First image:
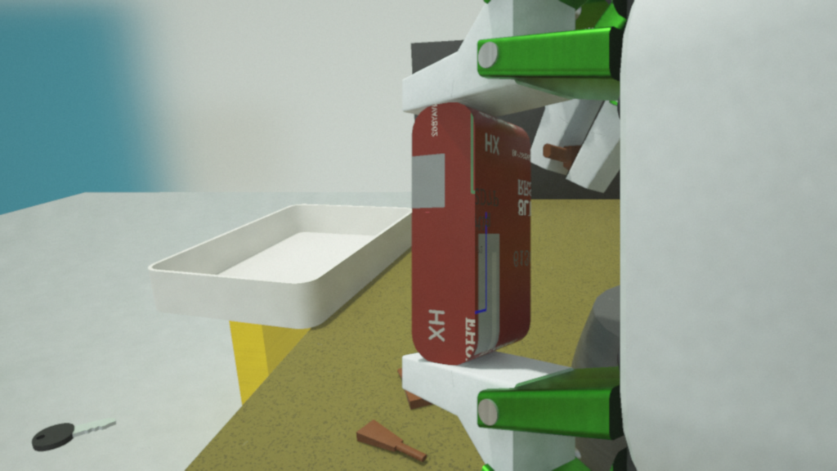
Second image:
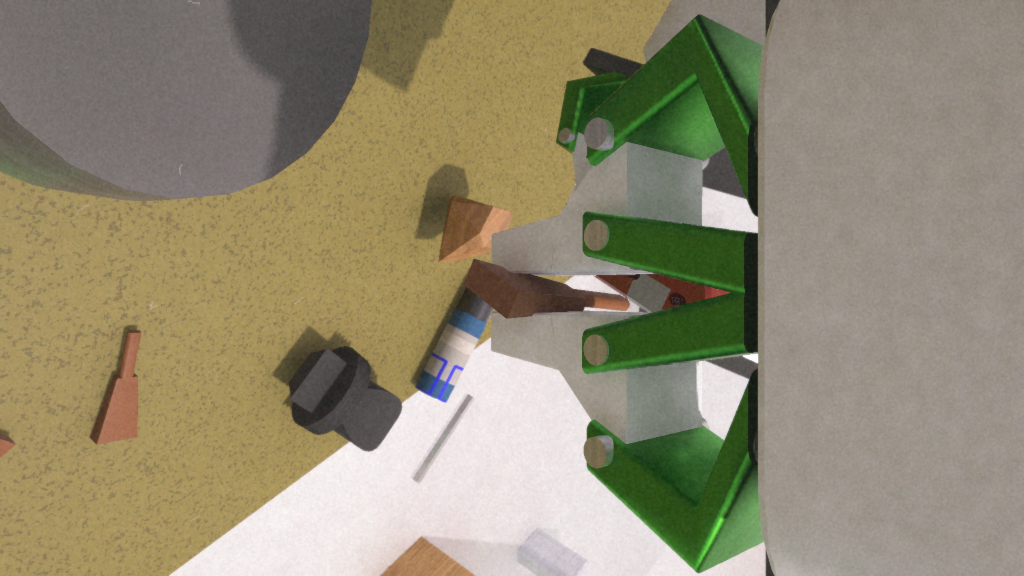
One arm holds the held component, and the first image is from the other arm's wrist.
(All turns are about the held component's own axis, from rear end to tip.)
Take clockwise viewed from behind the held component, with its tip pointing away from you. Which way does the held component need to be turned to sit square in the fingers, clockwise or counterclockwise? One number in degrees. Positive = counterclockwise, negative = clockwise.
27

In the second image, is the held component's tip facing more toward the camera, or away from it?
Away

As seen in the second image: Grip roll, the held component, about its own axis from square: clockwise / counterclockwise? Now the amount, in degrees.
27 degrees clockwise

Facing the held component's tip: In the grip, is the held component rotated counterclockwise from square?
Yes
